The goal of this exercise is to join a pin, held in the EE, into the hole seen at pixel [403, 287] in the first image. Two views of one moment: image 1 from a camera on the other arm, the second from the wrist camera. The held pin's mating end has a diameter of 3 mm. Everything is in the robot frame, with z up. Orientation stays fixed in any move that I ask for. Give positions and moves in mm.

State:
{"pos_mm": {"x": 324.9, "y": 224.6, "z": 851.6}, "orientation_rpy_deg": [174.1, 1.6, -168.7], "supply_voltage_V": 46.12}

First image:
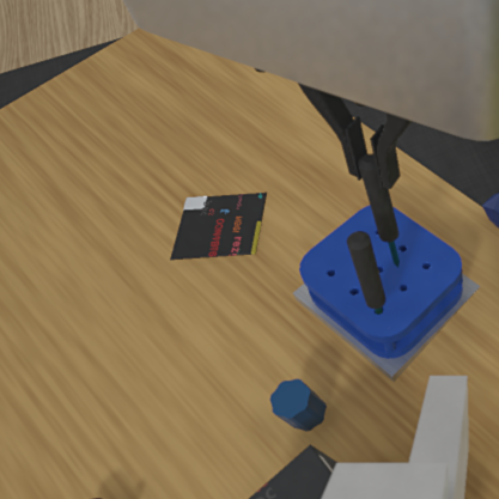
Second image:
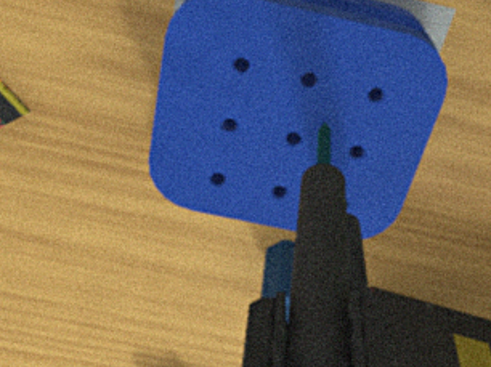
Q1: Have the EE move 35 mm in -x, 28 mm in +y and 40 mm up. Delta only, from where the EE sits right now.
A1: {"x": -35.0, "y": 28.0, "z": 40.0}
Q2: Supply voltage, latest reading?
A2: 46.12 V
